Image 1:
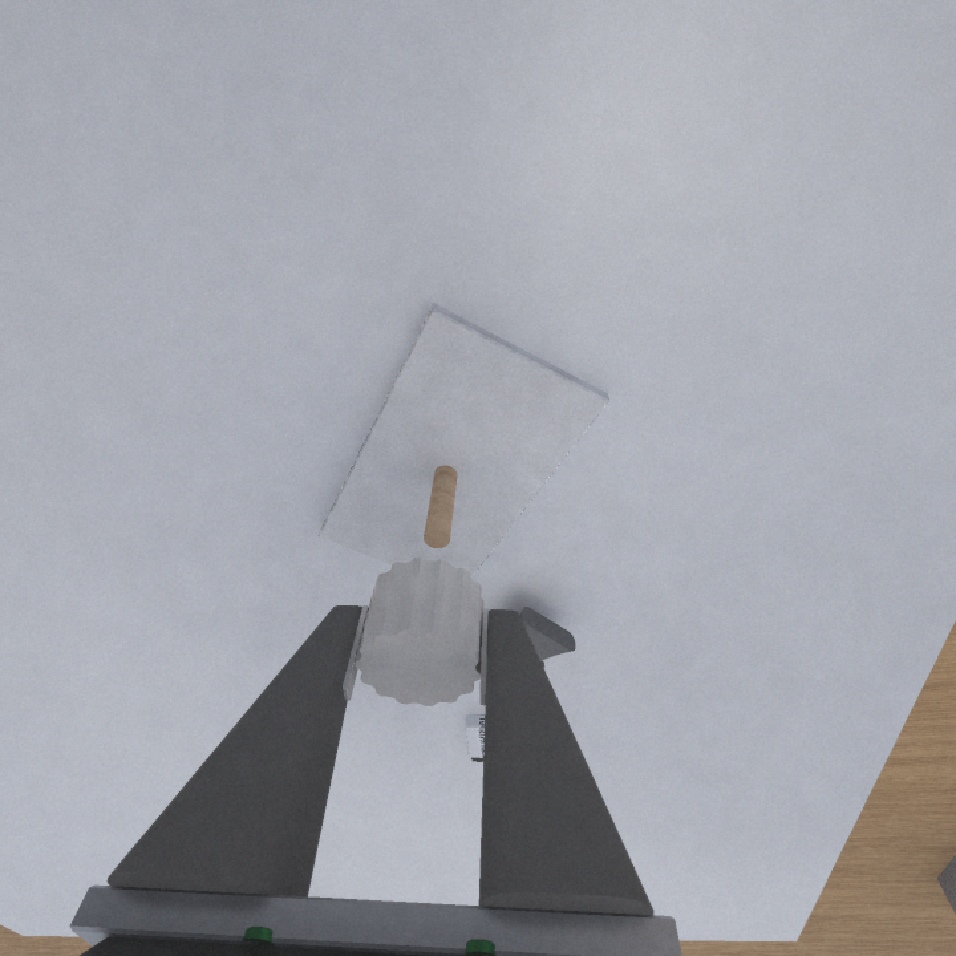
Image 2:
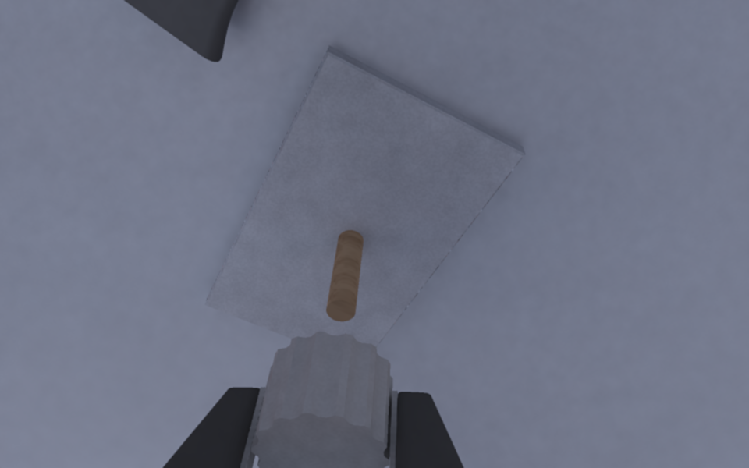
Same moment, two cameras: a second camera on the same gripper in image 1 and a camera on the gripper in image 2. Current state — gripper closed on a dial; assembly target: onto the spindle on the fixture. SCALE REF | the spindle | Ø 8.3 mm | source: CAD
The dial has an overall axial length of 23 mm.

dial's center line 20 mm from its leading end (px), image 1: (419, 659)
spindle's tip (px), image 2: (340, 311)
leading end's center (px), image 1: (428, 597)
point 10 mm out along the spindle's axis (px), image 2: (337, 337)
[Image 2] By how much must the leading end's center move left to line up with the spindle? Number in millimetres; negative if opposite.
0
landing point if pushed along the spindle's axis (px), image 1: (436, 539)
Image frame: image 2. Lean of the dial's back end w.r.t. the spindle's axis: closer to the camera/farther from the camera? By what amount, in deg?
farther, 0.4°
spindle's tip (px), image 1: (436, 538)
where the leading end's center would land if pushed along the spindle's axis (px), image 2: (340, 310)
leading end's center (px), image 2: (331, 374)
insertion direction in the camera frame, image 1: [0.05, -0.59, 0.81]
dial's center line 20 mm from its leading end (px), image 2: (322, 444)
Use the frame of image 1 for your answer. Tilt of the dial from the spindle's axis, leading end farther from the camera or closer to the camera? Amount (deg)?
farther, 0.4°
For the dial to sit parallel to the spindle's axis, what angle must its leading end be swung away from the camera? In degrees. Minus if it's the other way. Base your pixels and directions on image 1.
-0.4
